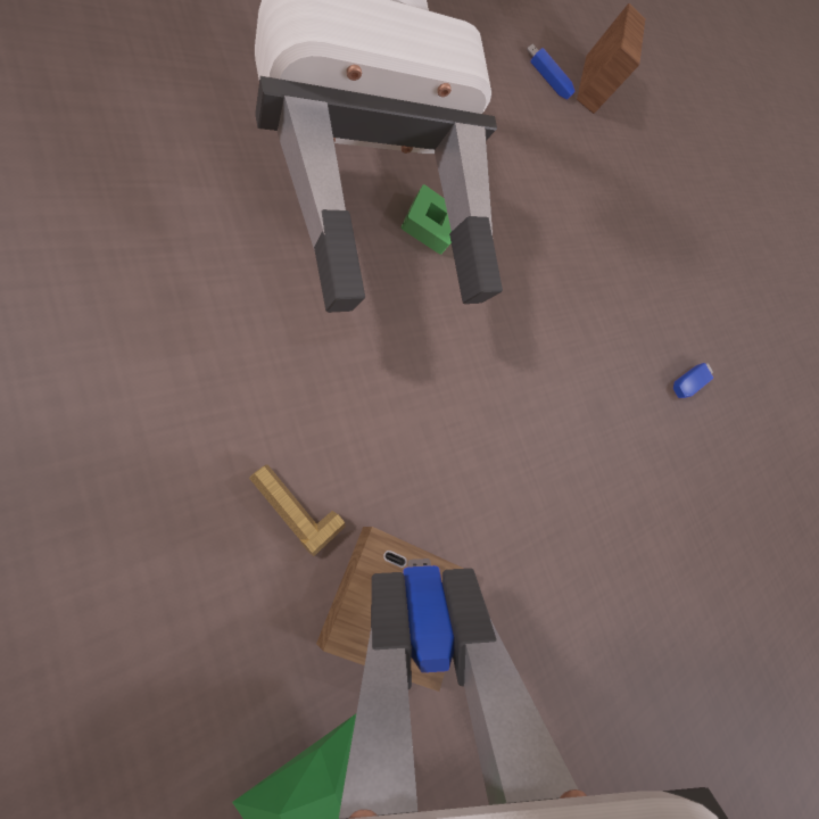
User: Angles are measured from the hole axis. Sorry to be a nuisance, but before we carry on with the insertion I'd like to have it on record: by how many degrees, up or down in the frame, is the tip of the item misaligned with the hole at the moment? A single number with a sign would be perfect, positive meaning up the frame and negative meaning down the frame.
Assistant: +35°

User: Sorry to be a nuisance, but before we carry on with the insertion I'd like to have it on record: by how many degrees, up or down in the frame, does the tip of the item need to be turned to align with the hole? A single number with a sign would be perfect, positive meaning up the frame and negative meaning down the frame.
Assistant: -35°

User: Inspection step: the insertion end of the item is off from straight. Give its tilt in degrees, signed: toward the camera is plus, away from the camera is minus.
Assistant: -14°

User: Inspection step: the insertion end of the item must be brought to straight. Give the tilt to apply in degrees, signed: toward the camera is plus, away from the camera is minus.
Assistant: 14°

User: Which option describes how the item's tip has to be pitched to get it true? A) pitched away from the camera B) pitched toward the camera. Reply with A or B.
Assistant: B

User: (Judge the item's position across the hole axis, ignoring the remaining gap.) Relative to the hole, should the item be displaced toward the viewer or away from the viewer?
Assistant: Toward the viewer

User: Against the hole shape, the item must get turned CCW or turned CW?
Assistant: CW

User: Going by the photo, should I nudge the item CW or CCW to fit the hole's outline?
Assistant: Nudge it 31° CW.
